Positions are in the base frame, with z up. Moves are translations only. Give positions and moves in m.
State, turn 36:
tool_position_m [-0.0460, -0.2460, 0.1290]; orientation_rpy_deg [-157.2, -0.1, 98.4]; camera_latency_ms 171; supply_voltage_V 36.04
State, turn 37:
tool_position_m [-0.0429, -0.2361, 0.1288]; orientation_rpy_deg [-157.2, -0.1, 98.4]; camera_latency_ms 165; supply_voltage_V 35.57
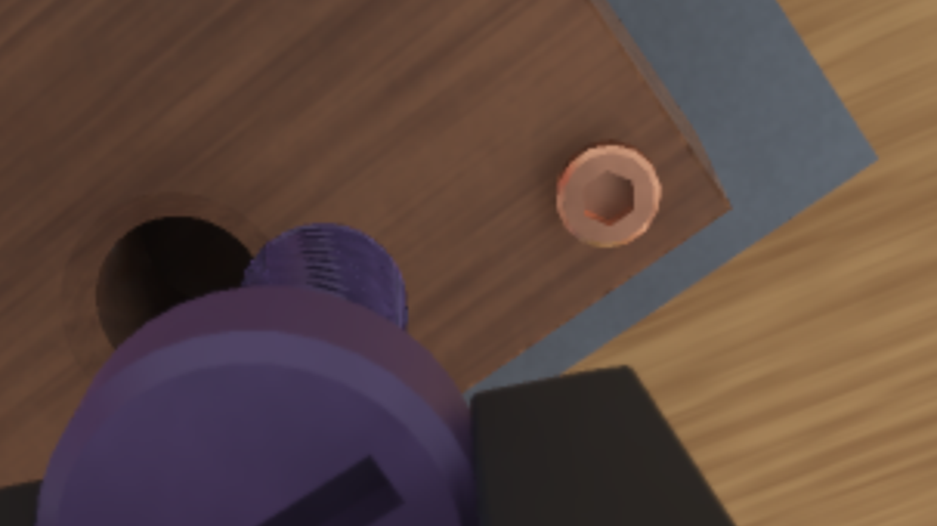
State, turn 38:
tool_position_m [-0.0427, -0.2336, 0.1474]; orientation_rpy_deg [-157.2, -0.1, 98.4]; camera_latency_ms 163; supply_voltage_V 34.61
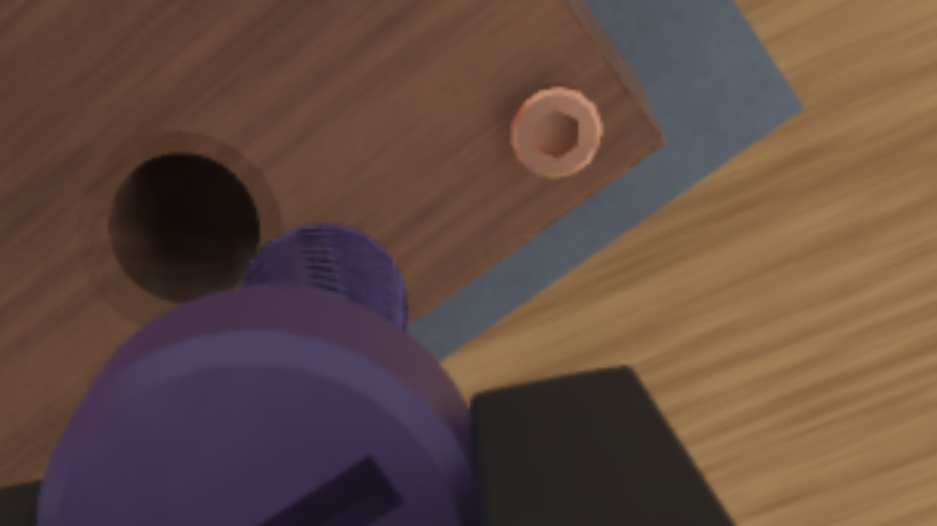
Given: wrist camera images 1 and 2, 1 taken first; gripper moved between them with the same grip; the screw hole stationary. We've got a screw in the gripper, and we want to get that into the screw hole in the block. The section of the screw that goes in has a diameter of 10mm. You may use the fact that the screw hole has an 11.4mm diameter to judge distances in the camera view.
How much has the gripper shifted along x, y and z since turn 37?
[0.0002, 0.0025, 0.0186]
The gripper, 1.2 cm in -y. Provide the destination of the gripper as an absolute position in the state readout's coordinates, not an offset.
[-0.0427, -0.2456, 0.1474]
